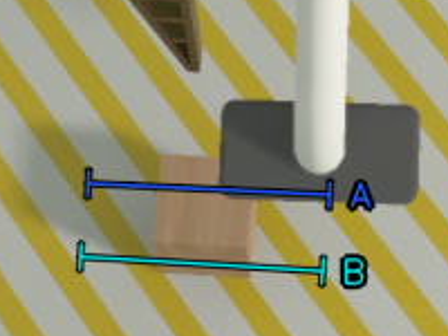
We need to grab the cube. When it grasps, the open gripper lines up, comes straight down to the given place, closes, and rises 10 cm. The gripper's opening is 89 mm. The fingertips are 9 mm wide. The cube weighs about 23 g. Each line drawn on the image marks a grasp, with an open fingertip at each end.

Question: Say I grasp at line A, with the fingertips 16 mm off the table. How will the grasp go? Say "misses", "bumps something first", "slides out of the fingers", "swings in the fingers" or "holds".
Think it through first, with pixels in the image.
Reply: Open fingertips: [88, 183] and [329, 194]
Way in: clear.
The fingers overlap it by 17 mm from their tips.
Width at the pads: 33 mm
Once gripped, the pads press on it head-on.
Weight: about 23 g
Center of mass: [206, 216], 11 mm horizontally from the middle of where it's gripped
The pads can hold that.
Answer: holds
